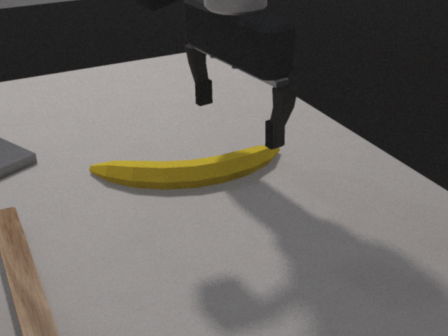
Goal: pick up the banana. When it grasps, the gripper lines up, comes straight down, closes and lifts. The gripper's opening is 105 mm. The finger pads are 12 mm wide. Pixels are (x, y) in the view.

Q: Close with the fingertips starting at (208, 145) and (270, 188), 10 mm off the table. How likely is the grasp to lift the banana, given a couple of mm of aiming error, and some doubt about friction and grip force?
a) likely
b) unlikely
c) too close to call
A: c
